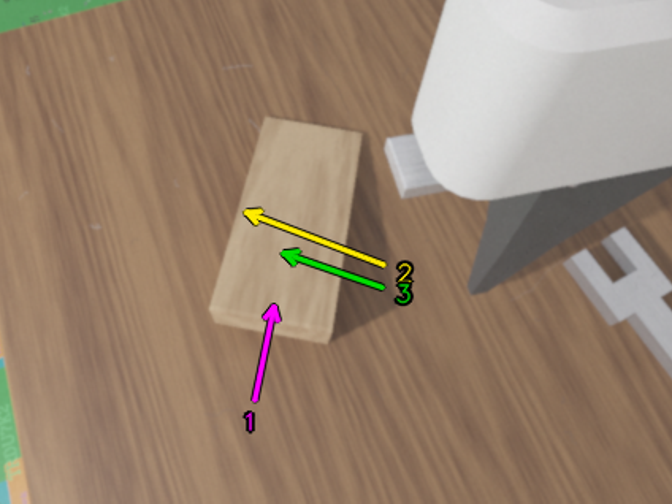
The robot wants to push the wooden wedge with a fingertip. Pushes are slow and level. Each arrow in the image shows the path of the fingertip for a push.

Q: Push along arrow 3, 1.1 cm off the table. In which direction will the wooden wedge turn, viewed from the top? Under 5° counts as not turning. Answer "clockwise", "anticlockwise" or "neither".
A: clockwise
